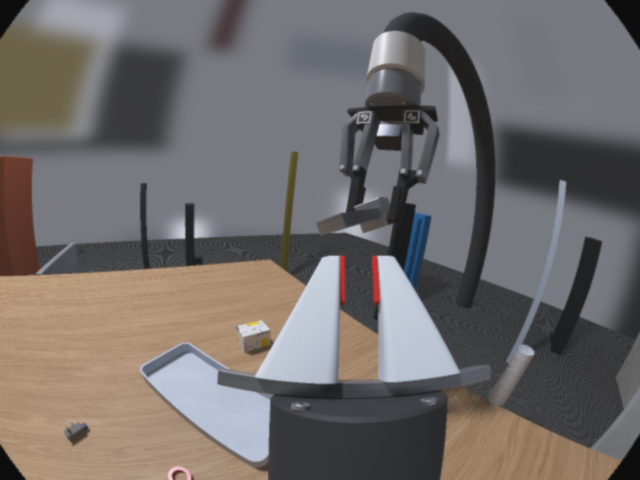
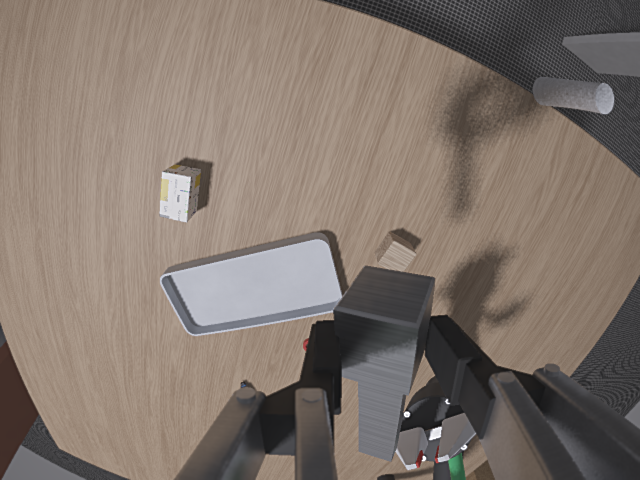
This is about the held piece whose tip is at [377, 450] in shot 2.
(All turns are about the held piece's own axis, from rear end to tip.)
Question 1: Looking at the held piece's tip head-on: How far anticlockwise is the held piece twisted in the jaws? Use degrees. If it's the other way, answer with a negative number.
+27
